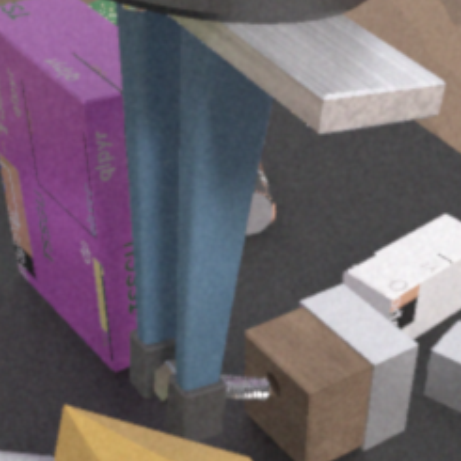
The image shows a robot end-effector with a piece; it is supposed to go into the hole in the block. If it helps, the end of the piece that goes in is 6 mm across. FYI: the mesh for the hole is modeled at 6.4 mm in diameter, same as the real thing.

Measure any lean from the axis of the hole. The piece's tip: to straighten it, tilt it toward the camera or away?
Toward, by 16°.
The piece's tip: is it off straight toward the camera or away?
Away, by 16°.
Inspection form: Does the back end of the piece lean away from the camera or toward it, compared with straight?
The back end leans 16° toward the camera.
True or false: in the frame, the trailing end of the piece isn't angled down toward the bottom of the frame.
True
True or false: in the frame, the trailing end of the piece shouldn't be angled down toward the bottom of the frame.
False
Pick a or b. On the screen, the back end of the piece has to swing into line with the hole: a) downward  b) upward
a
